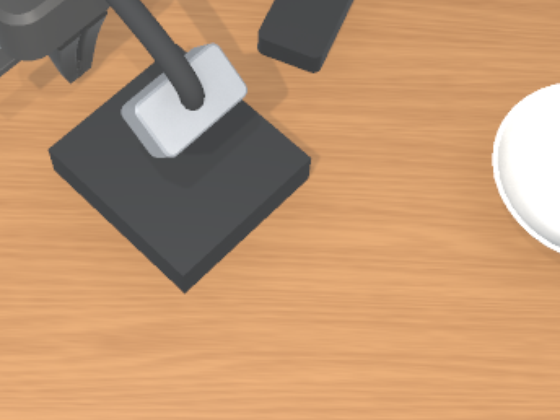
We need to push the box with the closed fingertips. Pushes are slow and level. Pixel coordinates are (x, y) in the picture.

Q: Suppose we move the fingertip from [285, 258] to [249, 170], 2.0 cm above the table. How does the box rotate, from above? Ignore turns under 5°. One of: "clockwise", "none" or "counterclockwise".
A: counterclockwise
